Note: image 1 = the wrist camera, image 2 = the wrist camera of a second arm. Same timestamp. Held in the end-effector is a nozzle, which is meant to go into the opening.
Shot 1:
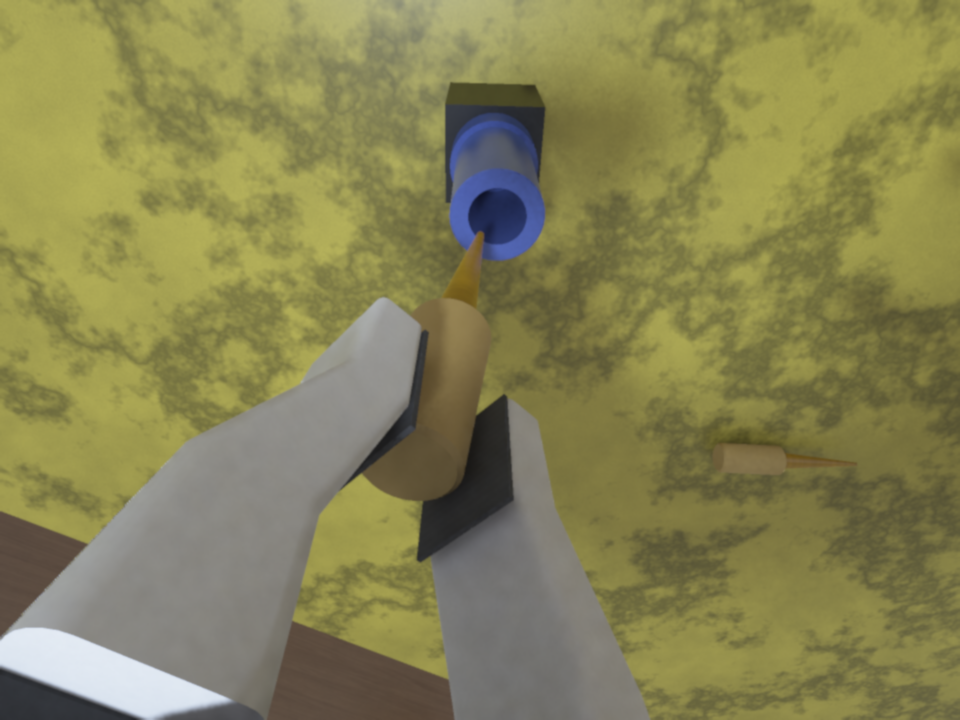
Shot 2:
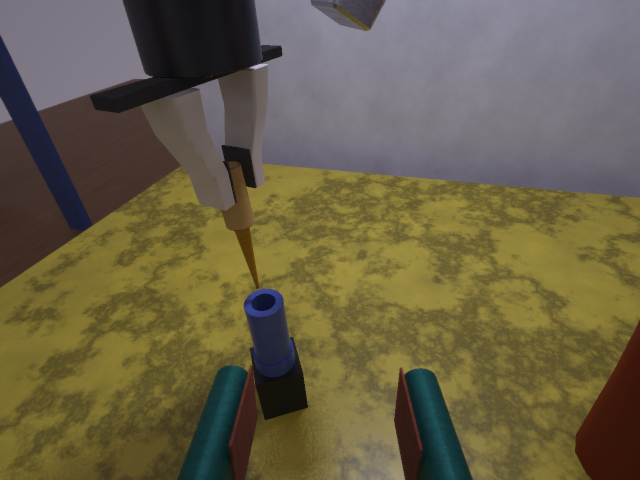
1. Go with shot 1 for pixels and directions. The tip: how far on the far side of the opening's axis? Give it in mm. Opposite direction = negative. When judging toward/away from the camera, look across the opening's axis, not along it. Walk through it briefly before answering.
Shot 1: tip at (480, 234), opening at (497, 217)
Shot 2: tip at (257, 288), opening at (263, 302)
Let g be the gap along the axis, d the offset away from shot 1's camera, and s the offset to the right in shot 1
s ≈ -5.0 mm
In shot 1 it looks 4.5 mm out along the axis: 0.35 g + 0.94 d + 0.04 s = 4.5
In shot 2 it looks 10.3 mm out along the axis: 0.73 g - 0.05 d - 0.68 s = 10.3
Solving: g = 9.6 mm, d = 1.4 mm
Final answer: 1.4

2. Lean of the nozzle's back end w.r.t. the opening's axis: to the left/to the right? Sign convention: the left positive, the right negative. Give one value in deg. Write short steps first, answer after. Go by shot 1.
Tip at (480, 234)
50 mm back along its center line: (449, 333)
If it were straight, that would be at (480, 326)
The difference has a component of 31.8 px to the left
At about 4.73 px/mm, that's 31.8 / 4.73 = 6.7 mm
Its back end leans asin(6.7 / 50) = 8° that way, so its tip points to the right
Final answer: 8

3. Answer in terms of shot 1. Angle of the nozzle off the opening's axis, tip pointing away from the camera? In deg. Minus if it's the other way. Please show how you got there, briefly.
Tip at (480, 234)
50 mm back along its center line: (449, 333)
If it were straight, that would be at (480, 326)
The difference has a component of 7.5 px further from the camera
At about 4.06 px/mm, that's 7.5 / 4.06 = 1.8 mm
Its back end leans asin(1.8 / 50) = 2° that way, so its tip points nearer to the camera
Final answer: -2

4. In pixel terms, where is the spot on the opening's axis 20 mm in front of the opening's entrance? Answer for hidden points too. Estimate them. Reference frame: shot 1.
(499, 244)

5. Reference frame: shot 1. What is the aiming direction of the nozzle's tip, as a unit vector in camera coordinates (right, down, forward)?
[0.13, -0.59, 0.80]

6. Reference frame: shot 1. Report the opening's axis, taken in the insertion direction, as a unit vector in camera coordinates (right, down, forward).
[0.00, -0.56, 0.83]

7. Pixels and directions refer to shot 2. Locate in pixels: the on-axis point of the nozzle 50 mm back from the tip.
(240, 224)

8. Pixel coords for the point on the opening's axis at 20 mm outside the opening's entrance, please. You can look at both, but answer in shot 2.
(259, 280)

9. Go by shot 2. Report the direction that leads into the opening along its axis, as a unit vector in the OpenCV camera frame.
[0.06, 0.82, 0.58]

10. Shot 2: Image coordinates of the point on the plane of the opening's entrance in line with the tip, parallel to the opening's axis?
(260, 298)

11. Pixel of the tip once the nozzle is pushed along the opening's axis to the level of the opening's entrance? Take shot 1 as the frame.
(480, 222)

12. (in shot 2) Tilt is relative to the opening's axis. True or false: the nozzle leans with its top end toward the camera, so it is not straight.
False

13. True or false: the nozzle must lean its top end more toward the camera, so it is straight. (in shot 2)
True
